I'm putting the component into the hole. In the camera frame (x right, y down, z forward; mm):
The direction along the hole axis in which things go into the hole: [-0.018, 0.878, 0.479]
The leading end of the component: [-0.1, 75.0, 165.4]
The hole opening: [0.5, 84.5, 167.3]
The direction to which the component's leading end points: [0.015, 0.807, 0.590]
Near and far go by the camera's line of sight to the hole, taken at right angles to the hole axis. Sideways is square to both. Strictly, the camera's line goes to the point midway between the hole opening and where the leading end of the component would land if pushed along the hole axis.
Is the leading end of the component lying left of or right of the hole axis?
left

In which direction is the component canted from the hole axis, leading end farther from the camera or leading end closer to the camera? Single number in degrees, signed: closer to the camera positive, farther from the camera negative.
-8

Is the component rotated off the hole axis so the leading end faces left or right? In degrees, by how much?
right, 2°

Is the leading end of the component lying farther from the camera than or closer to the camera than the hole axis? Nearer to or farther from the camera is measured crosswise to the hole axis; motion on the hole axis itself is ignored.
farther
